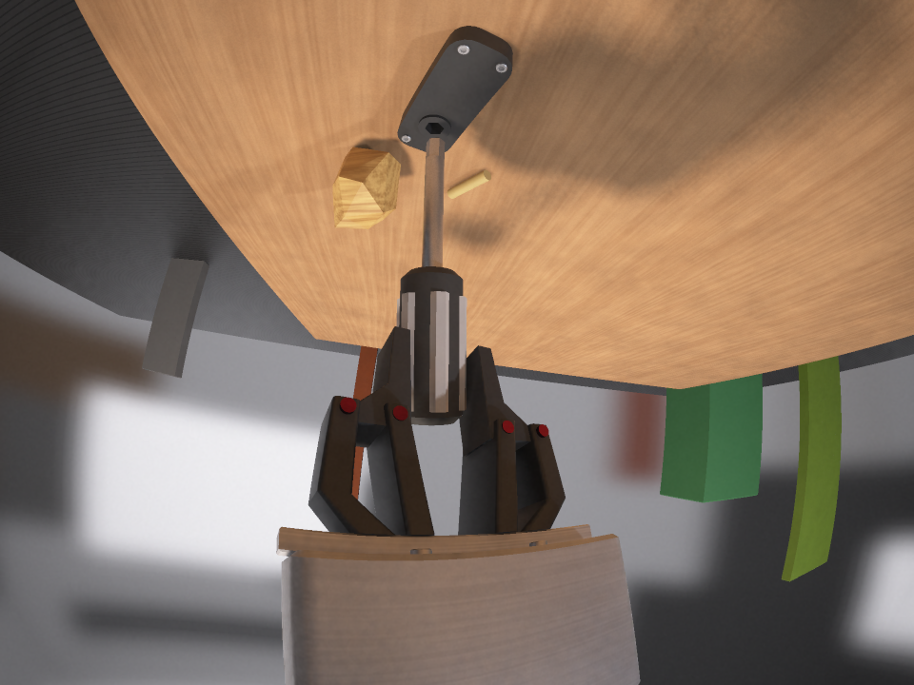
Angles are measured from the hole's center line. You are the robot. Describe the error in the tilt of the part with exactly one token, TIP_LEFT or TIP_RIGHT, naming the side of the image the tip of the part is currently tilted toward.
TIP_LEFT

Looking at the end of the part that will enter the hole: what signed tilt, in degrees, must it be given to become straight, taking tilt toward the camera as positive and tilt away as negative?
-7°

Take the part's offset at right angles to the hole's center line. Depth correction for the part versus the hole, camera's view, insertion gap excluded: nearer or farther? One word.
farther

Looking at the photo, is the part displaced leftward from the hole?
No
